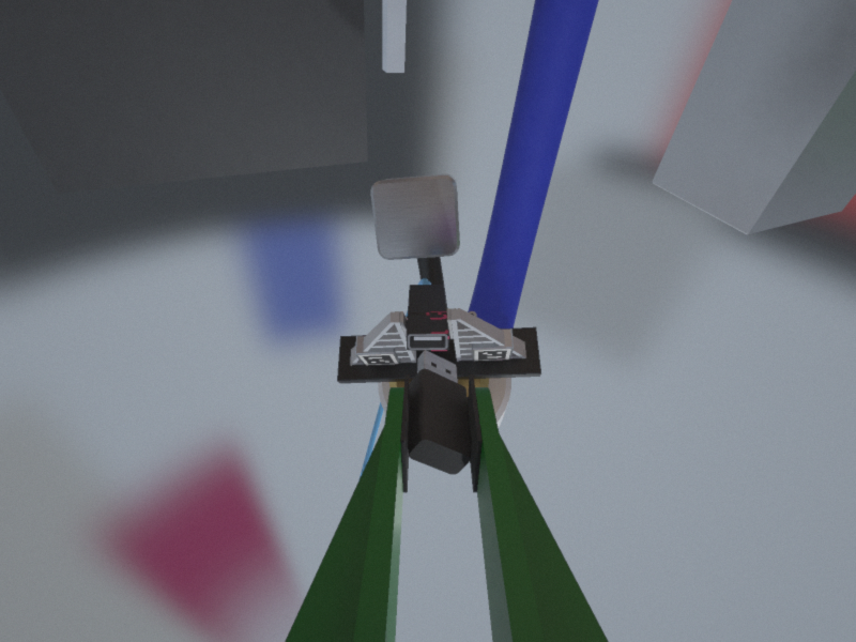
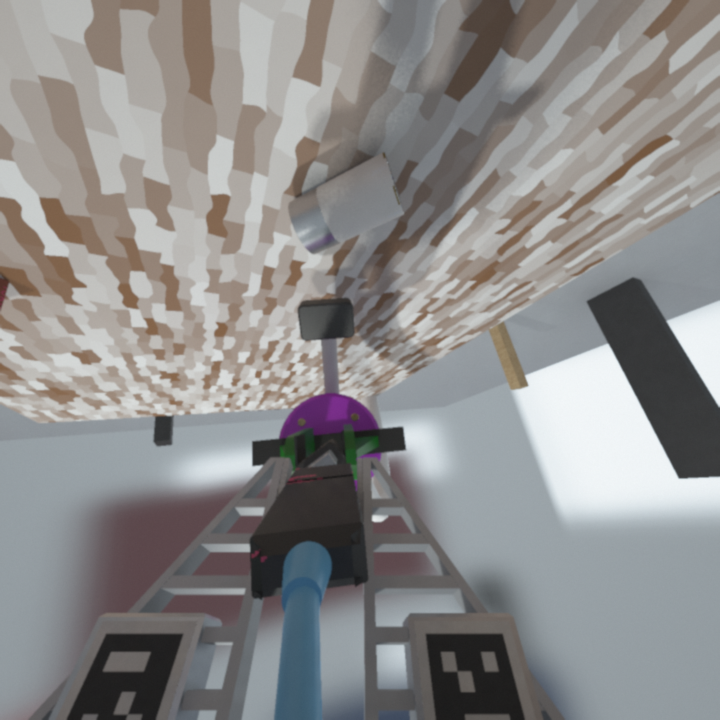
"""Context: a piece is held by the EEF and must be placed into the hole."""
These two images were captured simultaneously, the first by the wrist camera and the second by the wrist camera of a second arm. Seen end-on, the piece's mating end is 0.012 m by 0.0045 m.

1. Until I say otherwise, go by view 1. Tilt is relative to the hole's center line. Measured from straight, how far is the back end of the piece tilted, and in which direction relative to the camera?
4°, away from the camera

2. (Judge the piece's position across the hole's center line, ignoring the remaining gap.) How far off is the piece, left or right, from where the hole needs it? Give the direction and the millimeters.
2.9 mm right

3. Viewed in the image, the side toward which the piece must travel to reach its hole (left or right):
Left

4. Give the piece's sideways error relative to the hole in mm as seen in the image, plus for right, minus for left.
+2.9 mm

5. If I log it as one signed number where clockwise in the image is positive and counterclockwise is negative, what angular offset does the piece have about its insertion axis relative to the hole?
31°

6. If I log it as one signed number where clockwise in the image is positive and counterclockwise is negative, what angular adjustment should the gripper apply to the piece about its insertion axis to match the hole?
-31°

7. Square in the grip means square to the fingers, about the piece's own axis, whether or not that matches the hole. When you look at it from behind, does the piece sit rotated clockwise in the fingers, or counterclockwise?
clockwise

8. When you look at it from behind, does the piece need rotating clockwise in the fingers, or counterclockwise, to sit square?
counterclockwise
